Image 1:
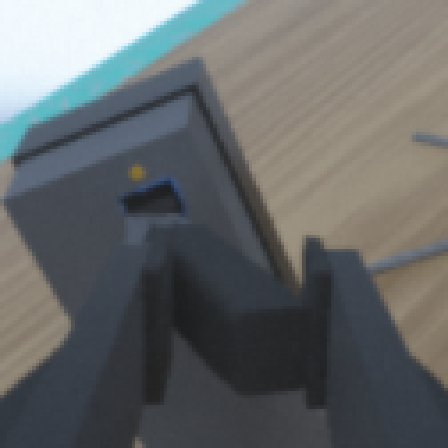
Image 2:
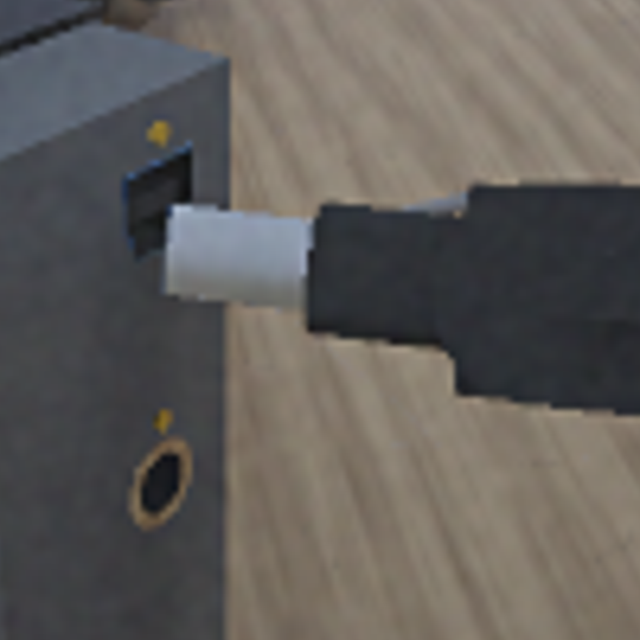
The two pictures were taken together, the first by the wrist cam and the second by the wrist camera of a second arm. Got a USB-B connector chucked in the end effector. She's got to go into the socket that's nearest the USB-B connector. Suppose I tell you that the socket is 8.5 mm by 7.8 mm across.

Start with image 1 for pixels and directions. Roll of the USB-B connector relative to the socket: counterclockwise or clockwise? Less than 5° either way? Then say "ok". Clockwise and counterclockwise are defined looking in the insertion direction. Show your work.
Across its tip, its midline runs from (150, 260) to (152, 214)
Matched to the socket, that would run from (161, 257) to (140, 217)
So it's rolled about 28° clockwise
=> Clockwise
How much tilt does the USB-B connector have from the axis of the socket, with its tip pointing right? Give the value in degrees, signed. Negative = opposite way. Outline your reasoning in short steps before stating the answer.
Tip at (151, 237)
30 mm back along its center line: (221, 302)
If it were straight, that would be at (131, 341)
The difference has a component of 80.5 px right
At about 8.02 px/mm, that's 80.5 / 8.02 = 10.0 mm
Its back end leans asin(10.0 / 30) = 19° that way, so its tip points left
=> -19
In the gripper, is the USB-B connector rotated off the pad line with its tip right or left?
Left
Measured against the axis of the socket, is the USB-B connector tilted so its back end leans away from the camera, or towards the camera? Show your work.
Tip at (151, 237)
30 mm back along its center line: (221, 302)
If it were straight, that would be at (131, 341)
The difference has a component of 45.2 px towards the camera
At about 6.89 px/mm, that's 45.2 / 6.89 = 6.6 mm
Its back end leans asin(6.6 / 30) = 13° that way, so its tip points away from the camera
=> Towards
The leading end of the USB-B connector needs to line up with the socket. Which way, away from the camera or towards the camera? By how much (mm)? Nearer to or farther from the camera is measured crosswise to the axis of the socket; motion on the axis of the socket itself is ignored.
Towards, 3.2 mm
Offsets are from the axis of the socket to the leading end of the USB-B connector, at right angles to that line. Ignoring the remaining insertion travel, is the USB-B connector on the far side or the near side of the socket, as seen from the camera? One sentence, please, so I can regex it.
It is on the far side.
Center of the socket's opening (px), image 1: (155, 210)
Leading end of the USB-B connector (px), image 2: (175, 251)
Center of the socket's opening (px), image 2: (158, 206)
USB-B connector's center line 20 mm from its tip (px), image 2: (414, 280)
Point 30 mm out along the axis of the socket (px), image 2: (468, 305)
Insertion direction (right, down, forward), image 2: [-0.81, -0.23, 0.54]
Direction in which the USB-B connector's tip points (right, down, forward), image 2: [-0.98, -0.11, 0.18]
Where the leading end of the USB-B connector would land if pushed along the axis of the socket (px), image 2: (146, 241)
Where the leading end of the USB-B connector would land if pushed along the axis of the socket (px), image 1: (152, 228)
